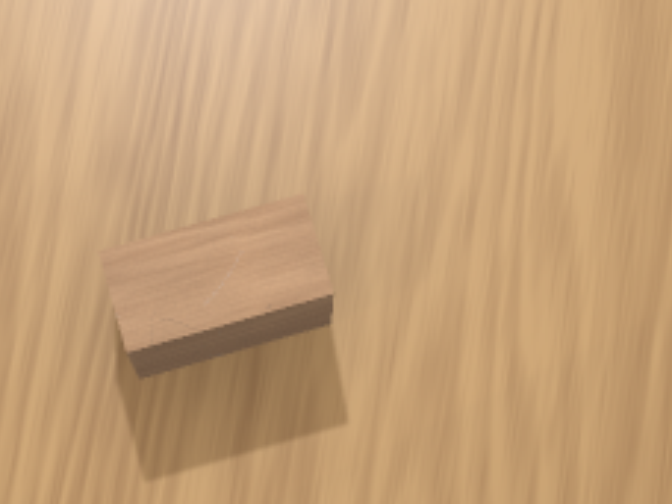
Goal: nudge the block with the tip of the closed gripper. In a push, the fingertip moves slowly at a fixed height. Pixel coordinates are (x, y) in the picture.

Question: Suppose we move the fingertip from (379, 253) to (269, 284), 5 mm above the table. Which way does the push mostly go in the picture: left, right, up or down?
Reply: left

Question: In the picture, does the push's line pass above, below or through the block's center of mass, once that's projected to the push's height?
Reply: Through it

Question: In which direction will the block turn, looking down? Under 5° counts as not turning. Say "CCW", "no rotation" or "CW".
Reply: no rotation
